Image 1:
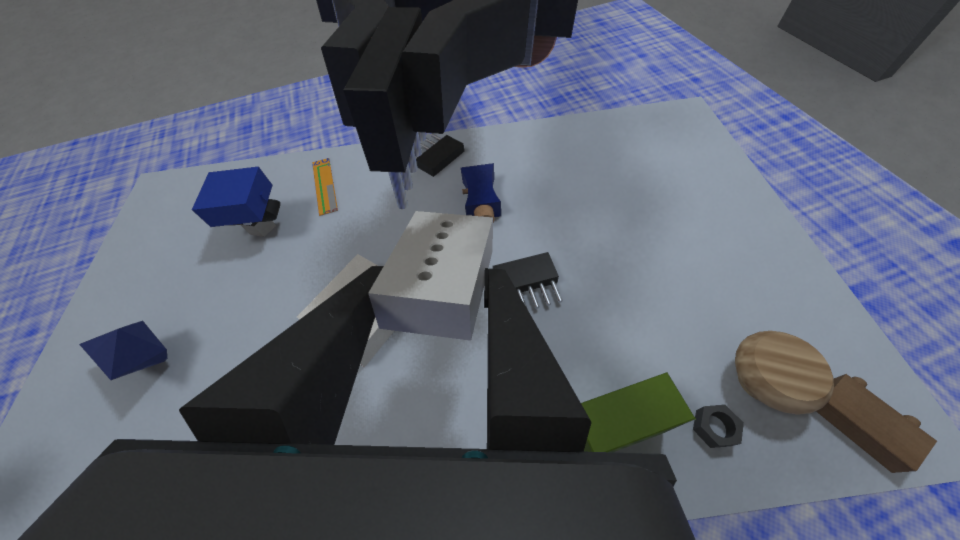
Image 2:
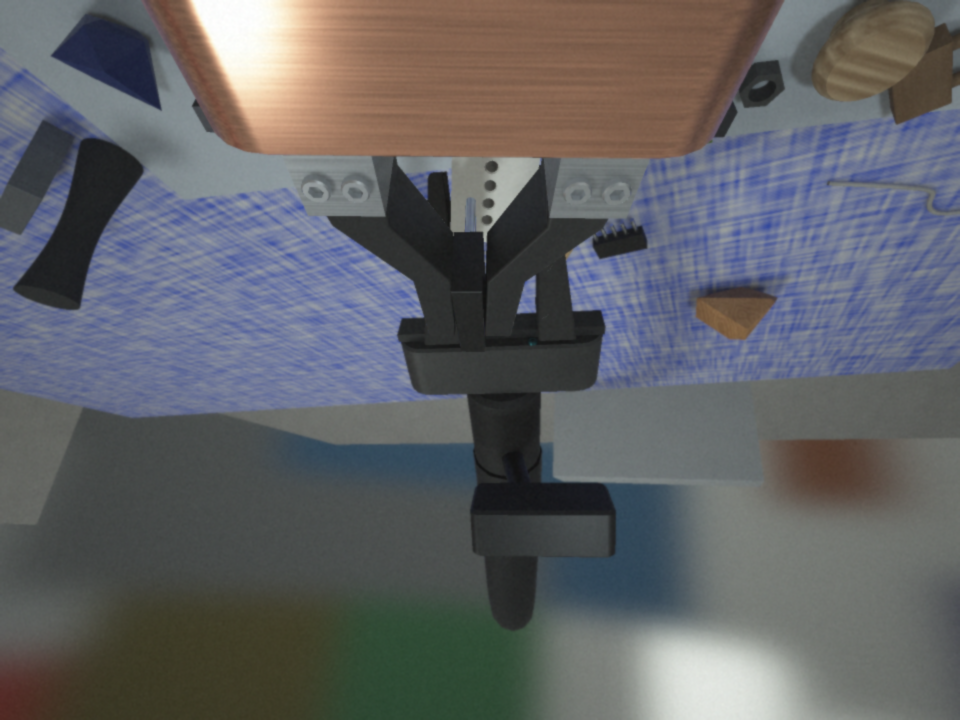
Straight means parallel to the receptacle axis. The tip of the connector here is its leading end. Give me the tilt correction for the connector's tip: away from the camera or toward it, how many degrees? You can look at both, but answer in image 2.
Away from the camera, 14°
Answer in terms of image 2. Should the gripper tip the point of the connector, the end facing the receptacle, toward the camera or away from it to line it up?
Away from it
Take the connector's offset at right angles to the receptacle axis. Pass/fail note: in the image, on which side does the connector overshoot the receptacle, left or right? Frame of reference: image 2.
Left
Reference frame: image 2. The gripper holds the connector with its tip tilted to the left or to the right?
The tip is tilted to the left.
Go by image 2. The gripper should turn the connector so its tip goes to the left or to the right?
So the tip goes to the right.
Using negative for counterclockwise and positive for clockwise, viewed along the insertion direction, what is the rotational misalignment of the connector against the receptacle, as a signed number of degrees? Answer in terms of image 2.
-5°
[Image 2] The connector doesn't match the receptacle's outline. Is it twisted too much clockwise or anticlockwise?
anticlockwise
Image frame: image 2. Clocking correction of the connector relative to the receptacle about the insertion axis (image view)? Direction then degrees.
CW 5 deg
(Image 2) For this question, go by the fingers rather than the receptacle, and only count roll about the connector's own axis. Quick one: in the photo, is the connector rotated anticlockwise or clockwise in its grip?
It's rotated anticlockwise in its grip.
